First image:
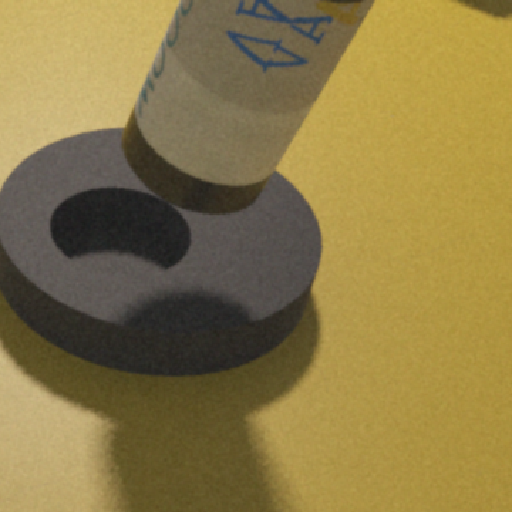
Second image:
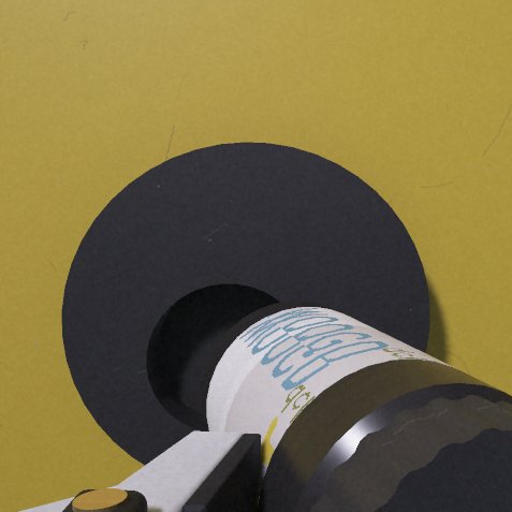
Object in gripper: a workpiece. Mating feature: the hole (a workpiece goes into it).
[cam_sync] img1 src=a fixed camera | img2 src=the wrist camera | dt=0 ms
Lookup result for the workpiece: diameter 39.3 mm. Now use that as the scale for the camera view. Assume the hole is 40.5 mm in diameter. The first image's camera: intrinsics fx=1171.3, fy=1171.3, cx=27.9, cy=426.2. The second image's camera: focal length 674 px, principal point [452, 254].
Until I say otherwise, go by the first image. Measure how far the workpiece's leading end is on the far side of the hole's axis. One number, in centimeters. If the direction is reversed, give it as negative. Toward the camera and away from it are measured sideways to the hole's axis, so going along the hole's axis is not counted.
-0.5
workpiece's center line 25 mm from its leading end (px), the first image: [228, 89]
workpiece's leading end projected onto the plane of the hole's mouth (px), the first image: [173, 250]
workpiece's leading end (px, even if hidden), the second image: [290, 384]
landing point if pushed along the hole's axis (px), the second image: [292, 357]
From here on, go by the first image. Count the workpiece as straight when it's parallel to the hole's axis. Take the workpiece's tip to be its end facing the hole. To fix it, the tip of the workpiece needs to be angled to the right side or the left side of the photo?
It needs to be angled to the right side.
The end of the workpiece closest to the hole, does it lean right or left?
It leans left.
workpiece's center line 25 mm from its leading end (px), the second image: [320, 415]
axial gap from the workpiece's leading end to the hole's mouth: 2.9 cm
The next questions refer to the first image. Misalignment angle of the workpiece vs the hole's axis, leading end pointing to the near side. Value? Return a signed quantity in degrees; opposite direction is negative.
-4
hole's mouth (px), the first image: [120, 230]
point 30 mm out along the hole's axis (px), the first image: [133, 140]
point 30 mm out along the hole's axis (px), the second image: [214, 390]
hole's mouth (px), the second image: [228, 359]
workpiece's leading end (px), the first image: [190, 164]
